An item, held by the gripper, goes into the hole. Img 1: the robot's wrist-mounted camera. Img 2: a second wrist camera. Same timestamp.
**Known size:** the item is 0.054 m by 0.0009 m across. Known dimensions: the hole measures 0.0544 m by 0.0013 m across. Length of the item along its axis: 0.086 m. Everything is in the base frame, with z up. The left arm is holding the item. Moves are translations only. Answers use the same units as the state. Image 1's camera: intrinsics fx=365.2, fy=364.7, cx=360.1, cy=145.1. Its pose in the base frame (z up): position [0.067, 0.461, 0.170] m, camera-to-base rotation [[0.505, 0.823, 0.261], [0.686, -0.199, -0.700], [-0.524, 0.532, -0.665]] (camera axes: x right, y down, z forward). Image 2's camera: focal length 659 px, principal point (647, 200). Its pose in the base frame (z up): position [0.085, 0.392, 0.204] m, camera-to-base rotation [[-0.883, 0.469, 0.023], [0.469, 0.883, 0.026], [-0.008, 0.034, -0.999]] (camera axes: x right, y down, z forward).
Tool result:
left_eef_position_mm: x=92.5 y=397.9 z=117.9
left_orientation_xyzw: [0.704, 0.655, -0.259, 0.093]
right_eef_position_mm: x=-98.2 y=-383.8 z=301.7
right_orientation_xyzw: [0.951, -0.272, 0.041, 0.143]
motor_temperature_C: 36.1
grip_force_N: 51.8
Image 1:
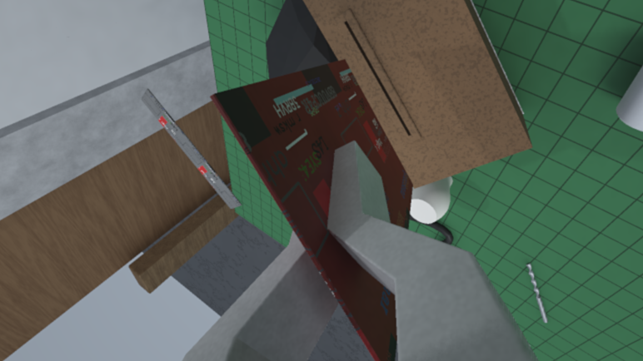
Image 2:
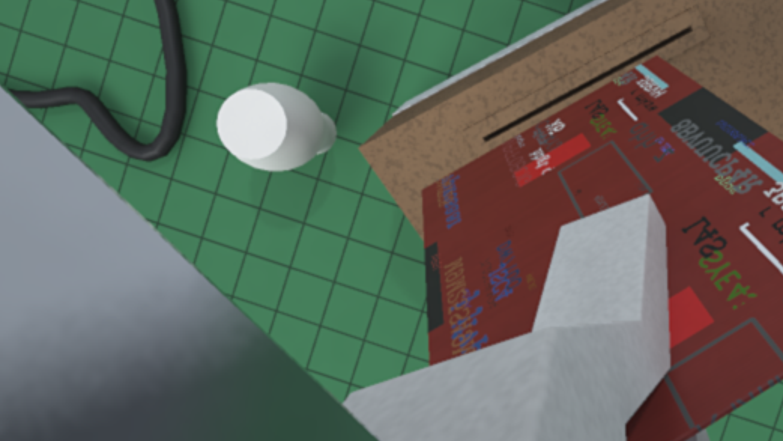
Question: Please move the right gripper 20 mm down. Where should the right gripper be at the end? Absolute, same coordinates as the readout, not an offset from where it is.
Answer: x=-98.2 y=-383.8 z=281.7

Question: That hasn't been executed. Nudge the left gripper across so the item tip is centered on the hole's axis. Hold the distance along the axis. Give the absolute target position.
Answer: x=81.2 y=398.8 z=117.6
